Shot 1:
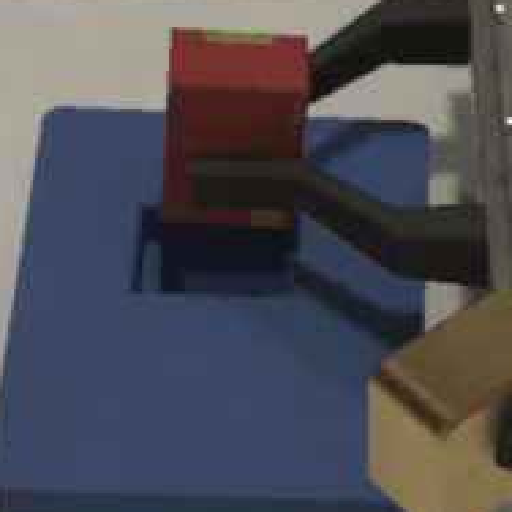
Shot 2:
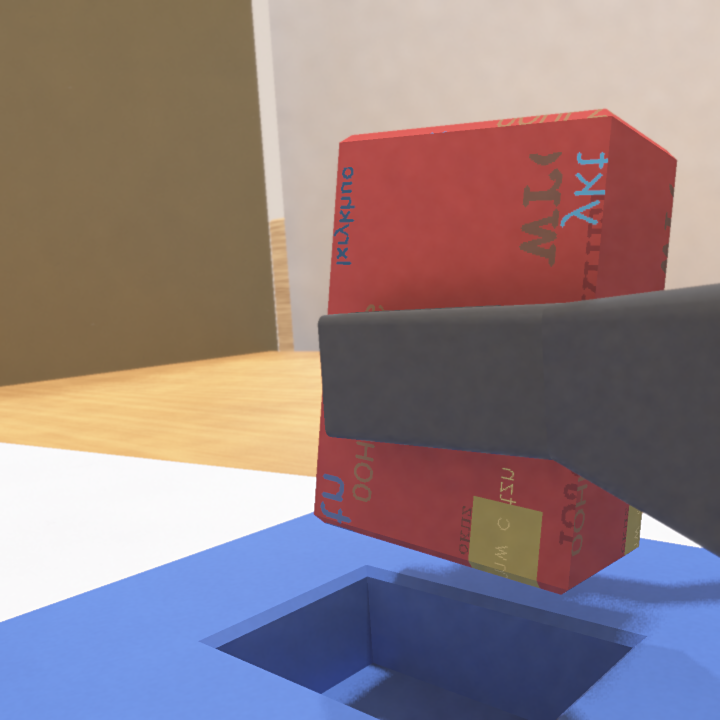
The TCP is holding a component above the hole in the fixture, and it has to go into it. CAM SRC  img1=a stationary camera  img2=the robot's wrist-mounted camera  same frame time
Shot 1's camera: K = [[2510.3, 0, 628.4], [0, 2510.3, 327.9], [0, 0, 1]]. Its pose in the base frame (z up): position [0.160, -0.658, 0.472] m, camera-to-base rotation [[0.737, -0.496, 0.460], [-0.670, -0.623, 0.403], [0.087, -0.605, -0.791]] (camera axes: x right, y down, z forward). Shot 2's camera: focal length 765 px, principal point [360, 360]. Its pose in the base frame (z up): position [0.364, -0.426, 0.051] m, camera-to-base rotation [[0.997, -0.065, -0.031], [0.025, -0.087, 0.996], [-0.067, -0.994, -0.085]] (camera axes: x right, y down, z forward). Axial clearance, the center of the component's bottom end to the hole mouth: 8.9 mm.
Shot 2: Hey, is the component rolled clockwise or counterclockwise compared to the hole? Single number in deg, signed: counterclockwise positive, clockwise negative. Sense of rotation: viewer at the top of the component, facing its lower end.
4

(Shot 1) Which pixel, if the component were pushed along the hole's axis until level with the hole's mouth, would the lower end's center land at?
[229, 222]

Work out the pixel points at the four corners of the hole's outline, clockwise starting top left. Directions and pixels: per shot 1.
[142, 204], [298, 210], [292, 295], [131, 289]

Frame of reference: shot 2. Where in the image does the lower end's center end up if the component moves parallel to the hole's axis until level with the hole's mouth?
[476, 616]

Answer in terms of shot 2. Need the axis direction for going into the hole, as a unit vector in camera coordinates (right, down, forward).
[0.07, 0.99, 0.08]

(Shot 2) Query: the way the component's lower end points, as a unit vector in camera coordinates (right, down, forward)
[-0.07, 1.00, 0.07]

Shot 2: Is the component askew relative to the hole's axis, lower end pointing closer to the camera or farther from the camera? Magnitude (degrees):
2 degrees closer

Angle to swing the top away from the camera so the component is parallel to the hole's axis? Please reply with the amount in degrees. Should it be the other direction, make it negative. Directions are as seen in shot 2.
-2

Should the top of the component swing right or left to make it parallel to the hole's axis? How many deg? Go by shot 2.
8 degrees left

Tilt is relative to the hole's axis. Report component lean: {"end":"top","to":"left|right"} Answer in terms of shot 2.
{"end":"top","to":"right"}

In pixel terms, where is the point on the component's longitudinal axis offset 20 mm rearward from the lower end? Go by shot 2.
[487, 357]

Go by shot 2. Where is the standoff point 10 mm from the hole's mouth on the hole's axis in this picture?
[408, 546]

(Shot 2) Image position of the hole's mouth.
[414, 638]

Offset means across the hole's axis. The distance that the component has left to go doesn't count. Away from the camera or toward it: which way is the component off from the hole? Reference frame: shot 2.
away

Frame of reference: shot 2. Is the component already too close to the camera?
No

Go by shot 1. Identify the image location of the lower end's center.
[227, 198]

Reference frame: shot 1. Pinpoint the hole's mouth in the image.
[216, 249]

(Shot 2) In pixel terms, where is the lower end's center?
[472, 538]

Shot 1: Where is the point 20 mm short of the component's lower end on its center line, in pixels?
[233, 134]

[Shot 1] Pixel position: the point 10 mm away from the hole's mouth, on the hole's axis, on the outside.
[214, 221]

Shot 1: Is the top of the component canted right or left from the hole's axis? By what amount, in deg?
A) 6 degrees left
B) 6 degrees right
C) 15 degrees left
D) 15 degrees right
B

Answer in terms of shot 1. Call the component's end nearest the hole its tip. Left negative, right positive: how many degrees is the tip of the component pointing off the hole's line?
-6°
